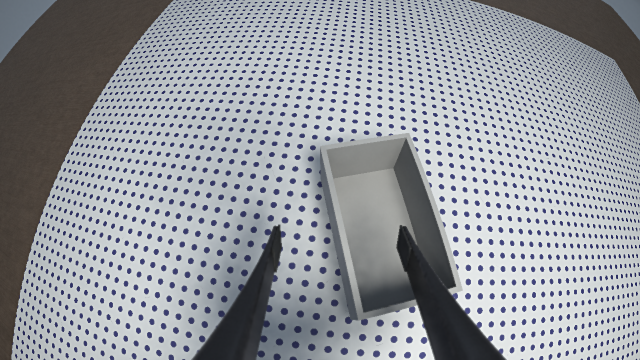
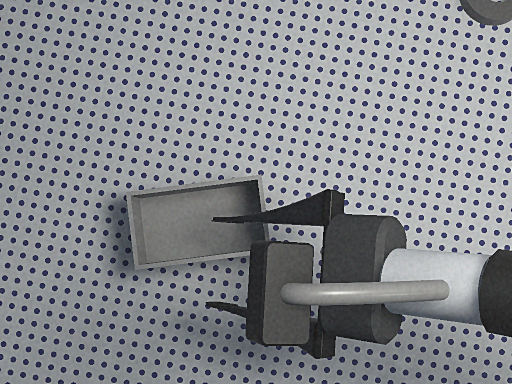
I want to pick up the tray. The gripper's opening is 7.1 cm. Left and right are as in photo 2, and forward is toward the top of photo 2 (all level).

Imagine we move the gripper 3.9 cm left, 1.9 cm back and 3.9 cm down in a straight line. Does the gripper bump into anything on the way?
No
